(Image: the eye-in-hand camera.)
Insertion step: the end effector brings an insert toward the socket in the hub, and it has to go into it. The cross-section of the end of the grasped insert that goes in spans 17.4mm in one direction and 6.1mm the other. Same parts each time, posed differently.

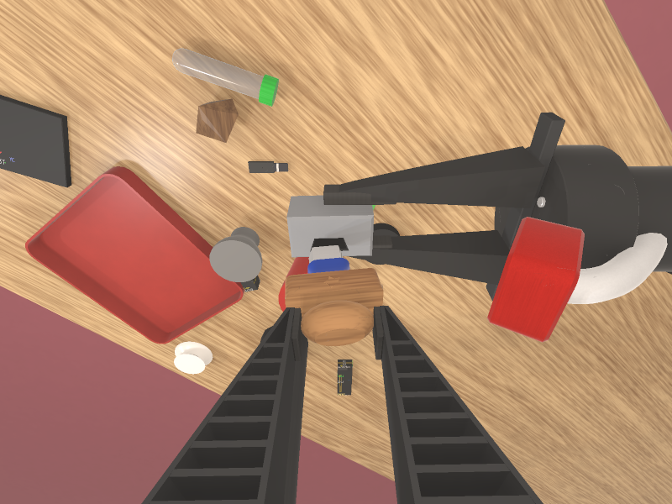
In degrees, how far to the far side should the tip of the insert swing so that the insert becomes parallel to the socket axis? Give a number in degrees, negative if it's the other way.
-4
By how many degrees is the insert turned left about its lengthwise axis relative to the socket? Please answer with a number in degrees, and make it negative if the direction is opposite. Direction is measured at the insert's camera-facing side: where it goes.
0
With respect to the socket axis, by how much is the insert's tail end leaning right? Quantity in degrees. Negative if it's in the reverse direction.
6
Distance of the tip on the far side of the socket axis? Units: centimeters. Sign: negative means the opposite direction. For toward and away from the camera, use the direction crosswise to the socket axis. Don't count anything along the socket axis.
0.01
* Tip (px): [325, 251]

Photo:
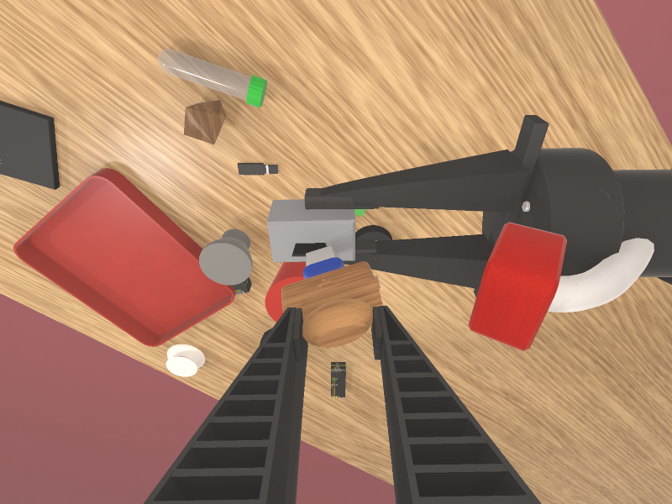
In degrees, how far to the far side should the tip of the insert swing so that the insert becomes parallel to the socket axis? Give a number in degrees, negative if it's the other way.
-7
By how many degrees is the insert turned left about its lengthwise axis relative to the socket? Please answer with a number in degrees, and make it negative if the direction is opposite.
13
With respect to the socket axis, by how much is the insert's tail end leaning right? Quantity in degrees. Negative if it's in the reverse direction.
9
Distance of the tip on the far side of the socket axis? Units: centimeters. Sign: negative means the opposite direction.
0.12
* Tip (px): [319, 253]

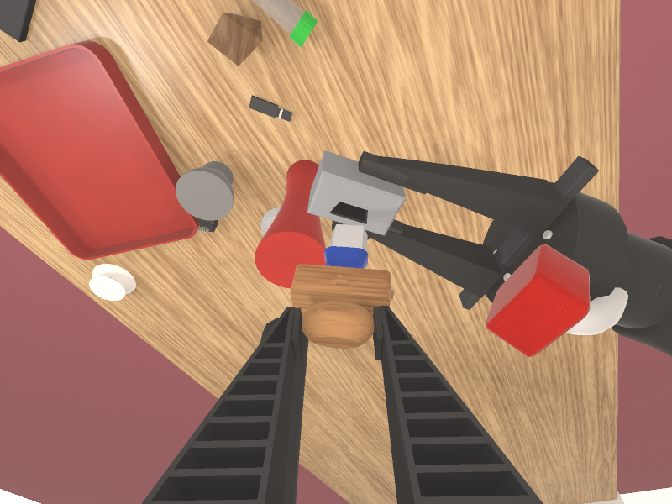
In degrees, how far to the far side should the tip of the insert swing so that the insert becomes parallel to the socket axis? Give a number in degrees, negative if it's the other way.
8
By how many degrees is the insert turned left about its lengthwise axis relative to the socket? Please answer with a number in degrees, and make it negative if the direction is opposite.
21
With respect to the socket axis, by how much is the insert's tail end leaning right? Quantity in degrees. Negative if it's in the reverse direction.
-6
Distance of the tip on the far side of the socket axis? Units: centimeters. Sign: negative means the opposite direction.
0.16
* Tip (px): [350, 229]

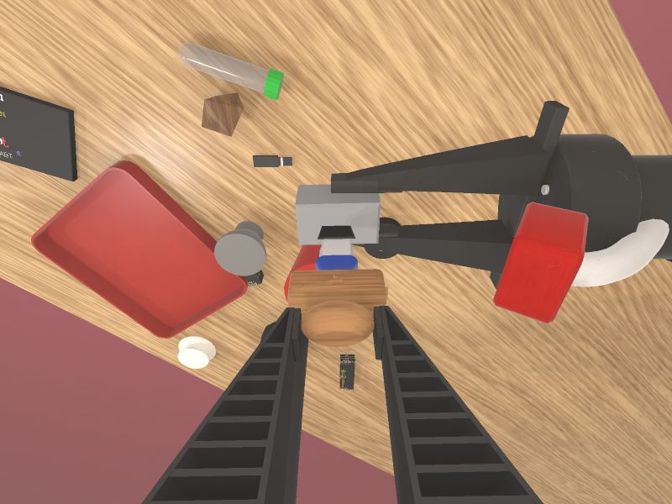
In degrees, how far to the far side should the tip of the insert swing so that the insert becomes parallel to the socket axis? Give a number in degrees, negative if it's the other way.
0
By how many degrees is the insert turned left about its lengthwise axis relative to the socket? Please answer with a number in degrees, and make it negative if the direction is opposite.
0
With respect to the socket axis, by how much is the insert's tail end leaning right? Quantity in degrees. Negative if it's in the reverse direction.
0
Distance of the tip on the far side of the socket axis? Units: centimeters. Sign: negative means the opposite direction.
0.00
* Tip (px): [336, 244]

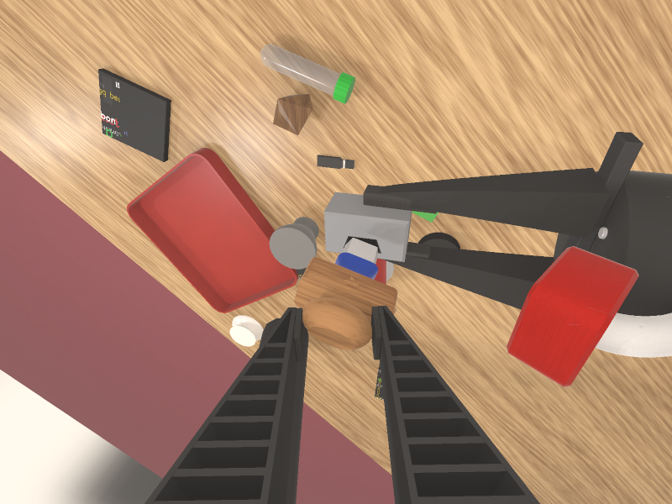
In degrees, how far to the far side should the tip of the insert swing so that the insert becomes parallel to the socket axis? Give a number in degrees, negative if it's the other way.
0
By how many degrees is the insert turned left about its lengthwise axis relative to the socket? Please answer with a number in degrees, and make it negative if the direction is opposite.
-18
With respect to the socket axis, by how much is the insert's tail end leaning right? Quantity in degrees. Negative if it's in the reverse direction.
0
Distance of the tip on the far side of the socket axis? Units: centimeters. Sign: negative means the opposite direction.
-0.46
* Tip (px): [363, 246]
